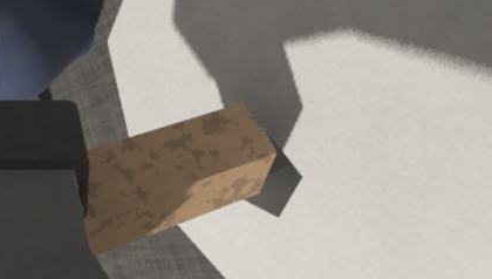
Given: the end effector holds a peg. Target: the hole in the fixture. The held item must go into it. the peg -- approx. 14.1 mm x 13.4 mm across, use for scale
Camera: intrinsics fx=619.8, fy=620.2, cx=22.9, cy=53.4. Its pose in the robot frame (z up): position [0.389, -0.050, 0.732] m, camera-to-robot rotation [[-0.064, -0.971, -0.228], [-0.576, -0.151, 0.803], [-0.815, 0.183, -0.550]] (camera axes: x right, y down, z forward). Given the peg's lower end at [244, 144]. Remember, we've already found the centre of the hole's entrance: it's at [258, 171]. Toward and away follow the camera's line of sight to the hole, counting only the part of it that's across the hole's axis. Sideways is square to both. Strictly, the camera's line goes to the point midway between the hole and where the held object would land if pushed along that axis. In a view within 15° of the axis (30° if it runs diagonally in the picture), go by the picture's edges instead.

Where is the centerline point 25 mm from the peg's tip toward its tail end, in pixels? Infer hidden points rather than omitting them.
[106, 191]
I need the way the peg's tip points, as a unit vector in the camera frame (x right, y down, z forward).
[0.90, -0.21, 0.38]
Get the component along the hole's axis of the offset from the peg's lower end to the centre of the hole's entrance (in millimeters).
4.8 mm
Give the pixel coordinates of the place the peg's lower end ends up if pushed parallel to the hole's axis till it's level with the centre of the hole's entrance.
[263, 136]
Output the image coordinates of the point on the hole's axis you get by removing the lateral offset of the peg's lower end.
[239, 180]
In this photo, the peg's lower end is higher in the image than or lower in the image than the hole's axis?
higher
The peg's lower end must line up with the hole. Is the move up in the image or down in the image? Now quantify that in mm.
down, 4.5 mm
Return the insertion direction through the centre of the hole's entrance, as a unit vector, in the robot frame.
[0.00, 0.00, -1.00]
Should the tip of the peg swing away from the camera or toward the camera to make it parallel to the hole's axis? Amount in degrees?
away, 11°
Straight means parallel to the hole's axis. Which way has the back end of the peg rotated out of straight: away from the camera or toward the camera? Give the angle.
Away from the camera, 11°
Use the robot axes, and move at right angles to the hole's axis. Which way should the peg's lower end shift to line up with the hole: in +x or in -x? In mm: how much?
-x, 6.1 mm
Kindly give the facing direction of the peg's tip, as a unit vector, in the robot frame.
[0.06, -0.19, -0.98]
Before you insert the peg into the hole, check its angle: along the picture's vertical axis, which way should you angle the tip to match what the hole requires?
Up
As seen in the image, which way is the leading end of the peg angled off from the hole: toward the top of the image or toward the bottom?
bottom
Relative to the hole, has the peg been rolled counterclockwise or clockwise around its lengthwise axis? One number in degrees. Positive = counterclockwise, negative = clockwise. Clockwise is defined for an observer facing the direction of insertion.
0
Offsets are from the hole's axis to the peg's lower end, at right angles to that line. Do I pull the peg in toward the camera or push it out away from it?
Push it out away from the camera, 4.2 mm.
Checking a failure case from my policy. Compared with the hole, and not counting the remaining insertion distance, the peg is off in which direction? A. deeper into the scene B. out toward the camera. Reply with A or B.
B
